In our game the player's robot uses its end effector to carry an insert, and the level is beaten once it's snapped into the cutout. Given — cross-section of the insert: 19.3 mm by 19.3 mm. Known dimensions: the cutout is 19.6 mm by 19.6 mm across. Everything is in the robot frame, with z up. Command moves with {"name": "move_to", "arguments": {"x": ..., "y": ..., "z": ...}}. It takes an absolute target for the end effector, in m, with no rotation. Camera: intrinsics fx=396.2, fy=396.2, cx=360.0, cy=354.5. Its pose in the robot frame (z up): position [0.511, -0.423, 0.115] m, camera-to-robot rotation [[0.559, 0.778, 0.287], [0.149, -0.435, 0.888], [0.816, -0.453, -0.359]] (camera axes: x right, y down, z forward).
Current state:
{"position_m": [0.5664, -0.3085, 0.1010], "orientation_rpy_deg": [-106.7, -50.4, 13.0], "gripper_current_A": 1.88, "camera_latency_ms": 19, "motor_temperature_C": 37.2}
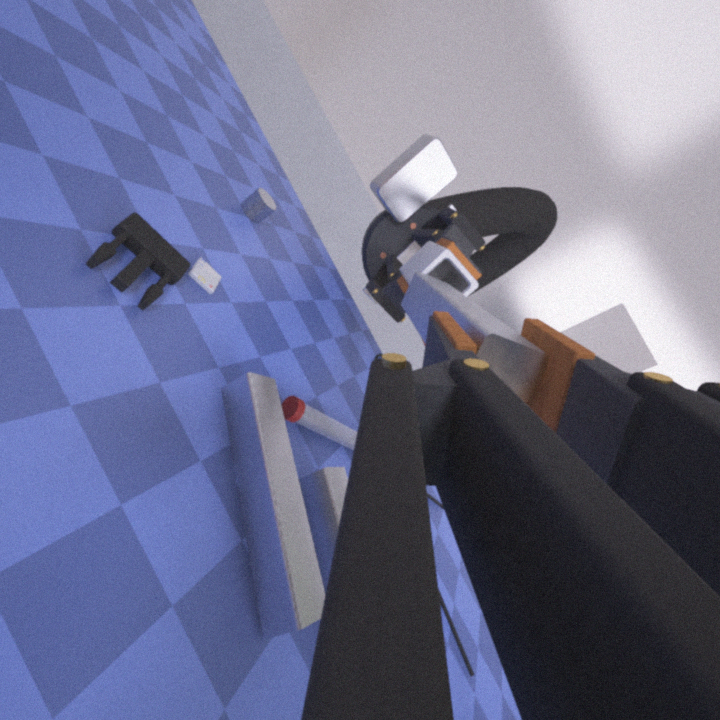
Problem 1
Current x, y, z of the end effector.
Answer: [0.5664, -0.3085, 0.1010]
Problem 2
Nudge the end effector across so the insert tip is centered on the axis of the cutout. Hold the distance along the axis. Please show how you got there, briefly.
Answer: Now at [0.5664, -0.3085, 0.1010]
Move by [0.0030, 0.0021, 0.0110]
x: 0.5664 + 0.0030 = 0.5694
y: -0.3085 + 0.0021 = -0.3064
z: 0.1010 + 0.0110 = 0.1120
Answer: {"name": "move_to", "arguments": {"x": 0.5694, "y": -0.3064, "z": 0.1120}}
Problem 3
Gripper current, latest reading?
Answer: 1.88 A
